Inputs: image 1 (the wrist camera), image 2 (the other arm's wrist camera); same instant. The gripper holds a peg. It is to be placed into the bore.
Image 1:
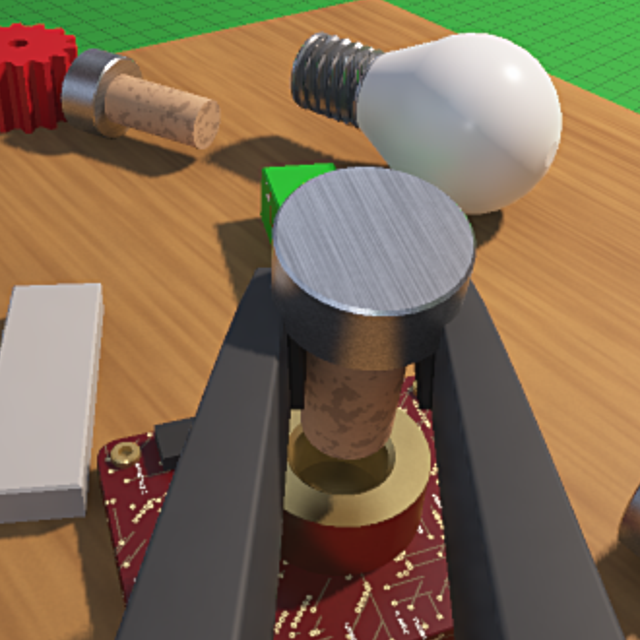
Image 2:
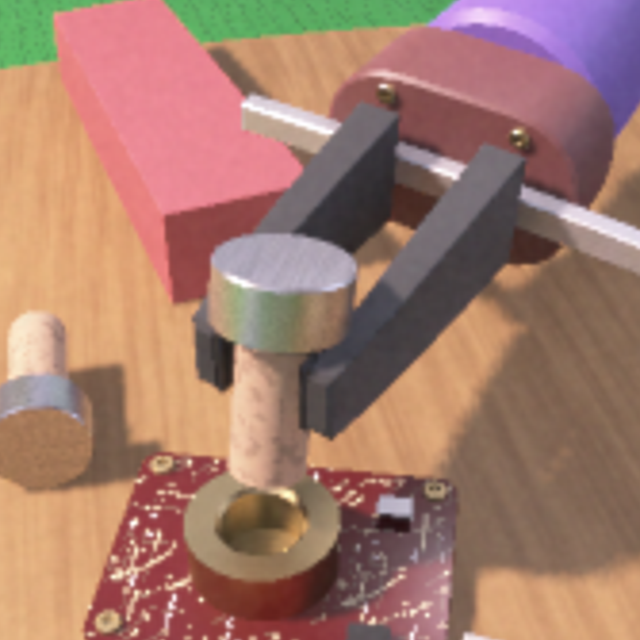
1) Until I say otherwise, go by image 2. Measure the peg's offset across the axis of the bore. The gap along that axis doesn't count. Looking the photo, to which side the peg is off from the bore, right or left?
Right

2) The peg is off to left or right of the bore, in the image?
Right

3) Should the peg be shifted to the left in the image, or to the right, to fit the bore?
It should be shifted to the left.

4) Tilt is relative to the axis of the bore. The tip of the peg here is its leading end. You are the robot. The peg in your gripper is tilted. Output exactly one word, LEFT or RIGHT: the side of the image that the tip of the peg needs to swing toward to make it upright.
RIGHT

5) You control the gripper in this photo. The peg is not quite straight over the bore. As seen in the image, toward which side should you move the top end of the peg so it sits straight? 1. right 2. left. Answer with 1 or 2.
2

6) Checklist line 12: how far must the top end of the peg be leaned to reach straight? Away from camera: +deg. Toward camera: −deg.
-10°

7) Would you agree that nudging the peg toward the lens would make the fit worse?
No

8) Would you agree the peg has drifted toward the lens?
No

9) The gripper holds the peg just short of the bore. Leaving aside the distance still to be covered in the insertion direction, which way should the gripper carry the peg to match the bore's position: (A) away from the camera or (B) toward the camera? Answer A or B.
B
